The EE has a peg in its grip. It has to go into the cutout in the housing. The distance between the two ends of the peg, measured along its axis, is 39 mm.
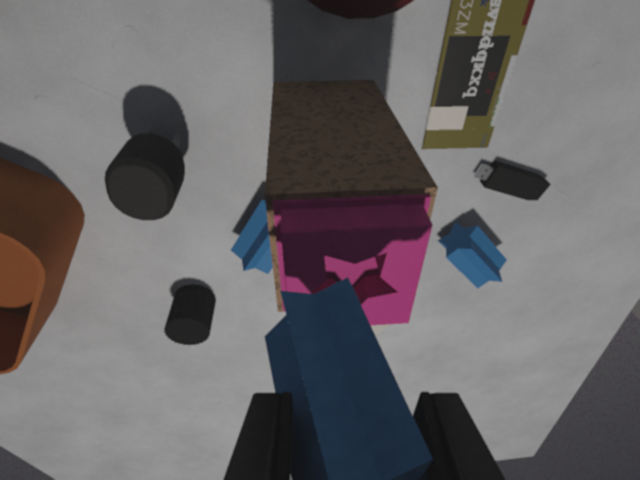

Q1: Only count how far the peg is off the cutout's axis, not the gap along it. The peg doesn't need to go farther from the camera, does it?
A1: Yes, it does.

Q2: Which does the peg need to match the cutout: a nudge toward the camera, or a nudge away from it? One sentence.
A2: It needs a nudge away from the camera.

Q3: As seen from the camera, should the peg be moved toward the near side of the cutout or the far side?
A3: far

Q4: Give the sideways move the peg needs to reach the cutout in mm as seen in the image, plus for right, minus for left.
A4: +10.8 mm

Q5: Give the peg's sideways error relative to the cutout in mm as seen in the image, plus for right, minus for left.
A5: -10.8 mm

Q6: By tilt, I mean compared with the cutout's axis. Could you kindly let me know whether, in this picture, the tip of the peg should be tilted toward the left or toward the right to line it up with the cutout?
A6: The tip should be tilted toward the right.
